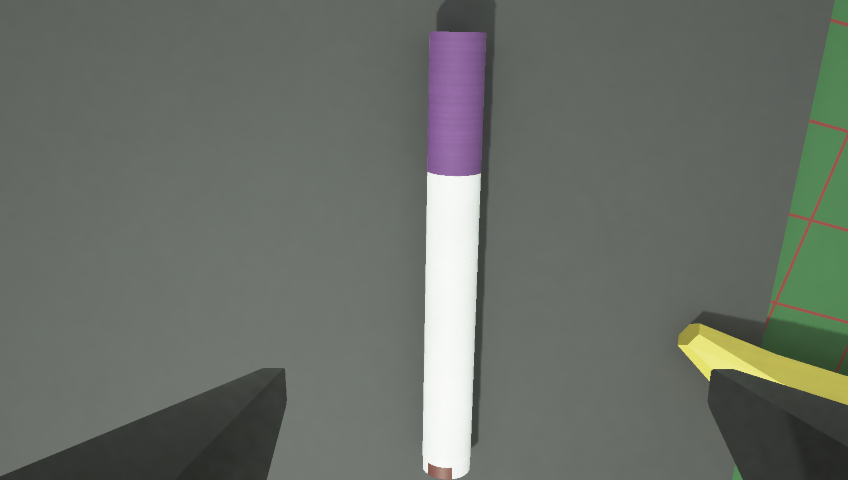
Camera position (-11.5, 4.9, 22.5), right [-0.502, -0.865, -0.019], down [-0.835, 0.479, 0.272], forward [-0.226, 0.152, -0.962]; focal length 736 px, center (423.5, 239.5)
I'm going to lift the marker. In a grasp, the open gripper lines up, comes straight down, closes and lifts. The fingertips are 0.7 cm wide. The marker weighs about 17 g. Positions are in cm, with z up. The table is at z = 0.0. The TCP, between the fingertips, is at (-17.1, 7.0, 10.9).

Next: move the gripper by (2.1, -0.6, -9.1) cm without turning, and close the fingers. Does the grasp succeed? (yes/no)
no

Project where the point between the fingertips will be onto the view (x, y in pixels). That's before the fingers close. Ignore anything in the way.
(455, 170)

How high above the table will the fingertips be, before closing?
1.9 cm

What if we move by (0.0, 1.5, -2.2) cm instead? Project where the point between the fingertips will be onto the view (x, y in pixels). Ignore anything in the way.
(425, 367)

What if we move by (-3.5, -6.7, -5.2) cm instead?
(797, 273)
